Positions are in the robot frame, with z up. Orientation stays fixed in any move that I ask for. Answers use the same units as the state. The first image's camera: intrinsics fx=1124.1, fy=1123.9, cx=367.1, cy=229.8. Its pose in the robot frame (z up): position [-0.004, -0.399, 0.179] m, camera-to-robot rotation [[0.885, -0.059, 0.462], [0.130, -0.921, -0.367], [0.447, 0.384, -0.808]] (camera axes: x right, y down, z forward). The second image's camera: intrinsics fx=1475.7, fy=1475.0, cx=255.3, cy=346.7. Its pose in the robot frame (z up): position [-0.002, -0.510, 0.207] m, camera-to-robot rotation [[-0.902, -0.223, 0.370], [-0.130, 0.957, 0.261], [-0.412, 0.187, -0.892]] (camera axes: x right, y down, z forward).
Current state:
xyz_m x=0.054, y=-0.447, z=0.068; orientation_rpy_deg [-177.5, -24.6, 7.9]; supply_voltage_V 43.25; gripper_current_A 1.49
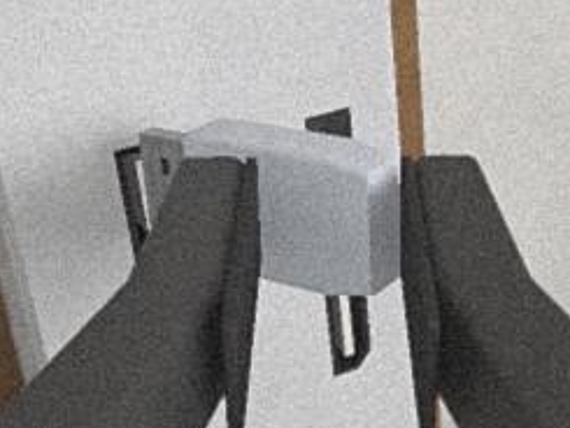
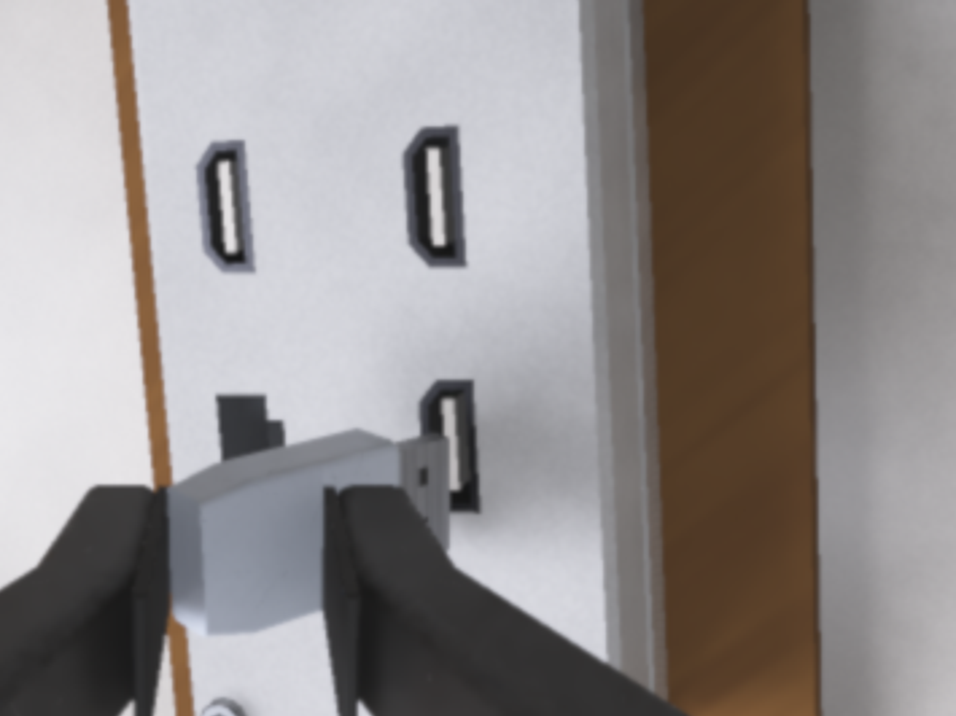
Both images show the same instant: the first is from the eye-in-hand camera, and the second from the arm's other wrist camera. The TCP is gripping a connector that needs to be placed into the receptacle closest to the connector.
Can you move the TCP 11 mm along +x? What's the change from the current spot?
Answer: x=0.011, y=0.000, z=0.000
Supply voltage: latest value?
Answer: 43.25 V
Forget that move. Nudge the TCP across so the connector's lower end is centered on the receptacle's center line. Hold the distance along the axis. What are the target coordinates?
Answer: x=0.054, y=-0.451, z=0.068
